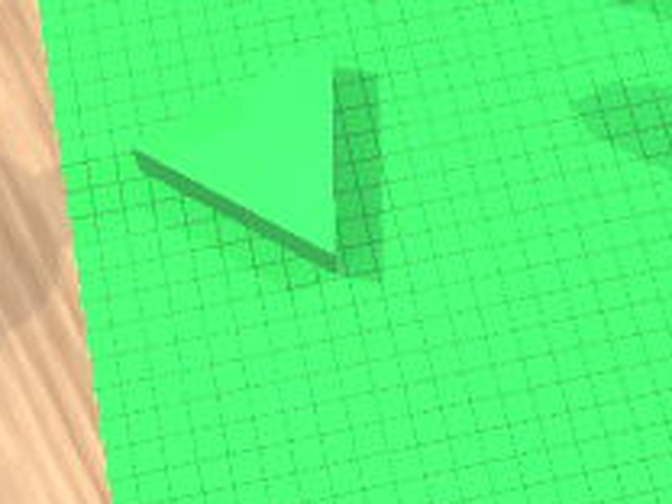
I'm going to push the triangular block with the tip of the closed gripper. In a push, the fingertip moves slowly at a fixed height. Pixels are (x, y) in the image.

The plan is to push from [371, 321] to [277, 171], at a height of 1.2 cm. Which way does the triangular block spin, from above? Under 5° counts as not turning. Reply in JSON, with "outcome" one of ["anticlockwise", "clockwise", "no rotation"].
{"outcome": "no rotation"}
